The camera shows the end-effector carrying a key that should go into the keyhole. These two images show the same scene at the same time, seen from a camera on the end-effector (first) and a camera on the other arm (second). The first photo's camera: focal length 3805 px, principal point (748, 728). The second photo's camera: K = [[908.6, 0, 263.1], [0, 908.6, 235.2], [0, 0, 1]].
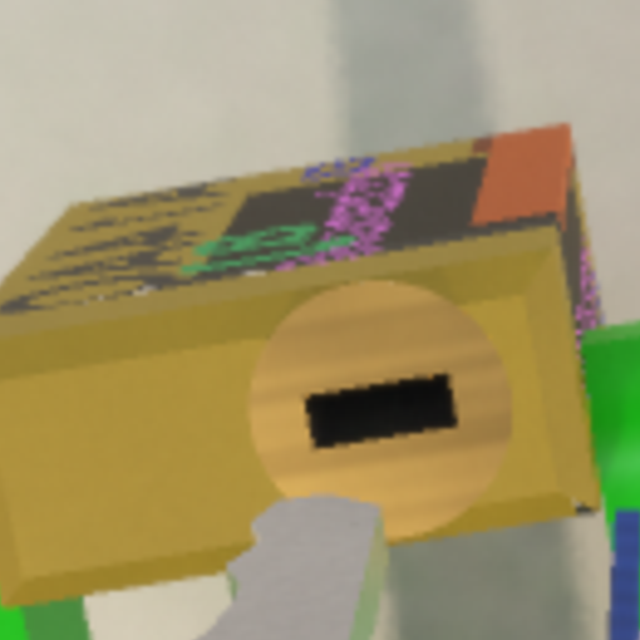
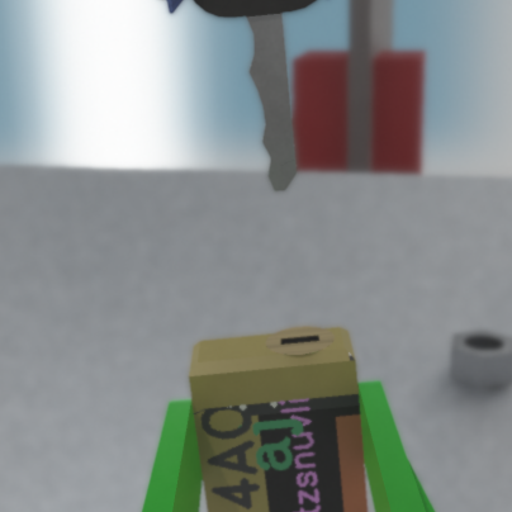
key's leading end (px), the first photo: (308, 523)
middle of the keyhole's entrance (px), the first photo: (380, 411)
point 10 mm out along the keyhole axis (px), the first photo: (366, 457)
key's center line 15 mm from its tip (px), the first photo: (276, 629)
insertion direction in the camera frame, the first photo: [-0.03, -0.29, 0.96]
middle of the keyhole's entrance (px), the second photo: (299, 340)
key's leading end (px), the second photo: (280, 189)
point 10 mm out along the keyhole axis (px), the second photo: (294, 289)
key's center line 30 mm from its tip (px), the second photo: (262, 16)
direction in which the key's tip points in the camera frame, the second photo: [0.10, 0.94, 0.32]
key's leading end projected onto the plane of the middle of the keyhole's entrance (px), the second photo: (294, 337)
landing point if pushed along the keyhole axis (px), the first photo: (357, 382)
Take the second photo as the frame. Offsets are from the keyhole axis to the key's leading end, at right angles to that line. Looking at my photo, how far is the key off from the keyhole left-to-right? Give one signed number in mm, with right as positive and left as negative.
-0.9 mm
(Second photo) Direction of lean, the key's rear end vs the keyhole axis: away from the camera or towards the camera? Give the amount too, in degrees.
towards, 1°
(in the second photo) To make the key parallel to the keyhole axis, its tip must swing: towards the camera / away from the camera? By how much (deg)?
towards, 1°
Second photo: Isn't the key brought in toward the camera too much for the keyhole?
No
